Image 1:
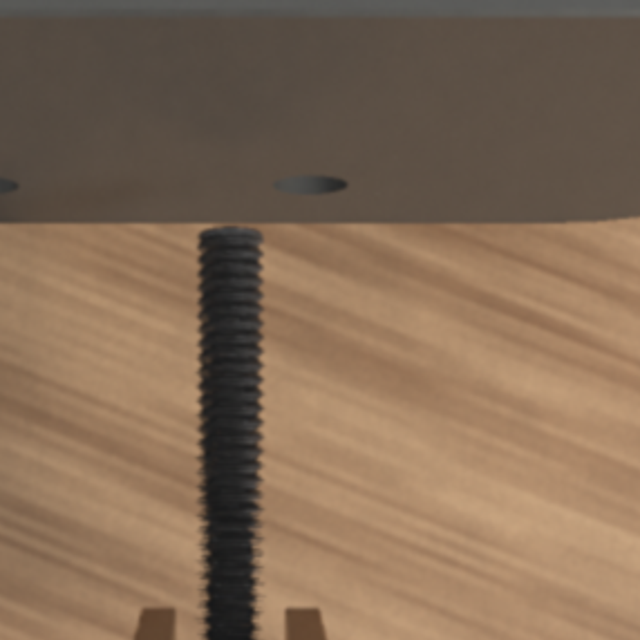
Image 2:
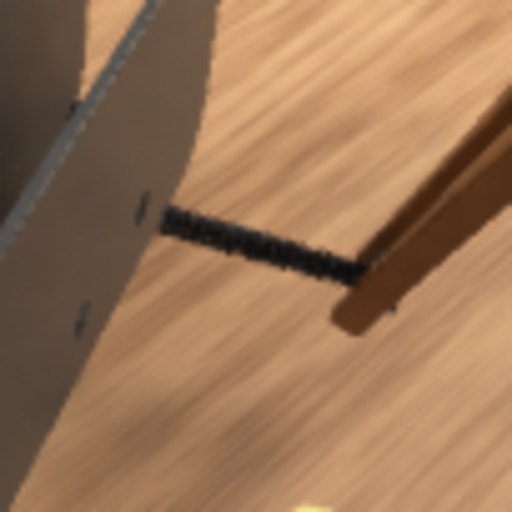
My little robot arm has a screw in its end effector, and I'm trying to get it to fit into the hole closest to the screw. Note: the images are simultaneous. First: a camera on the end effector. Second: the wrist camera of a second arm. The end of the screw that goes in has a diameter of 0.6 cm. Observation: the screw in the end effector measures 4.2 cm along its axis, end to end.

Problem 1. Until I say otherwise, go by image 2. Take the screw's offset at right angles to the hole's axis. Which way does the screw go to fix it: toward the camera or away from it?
Away from the camera, 9.6 mm.
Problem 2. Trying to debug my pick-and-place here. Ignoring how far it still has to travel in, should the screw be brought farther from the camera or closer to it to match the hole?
Farther
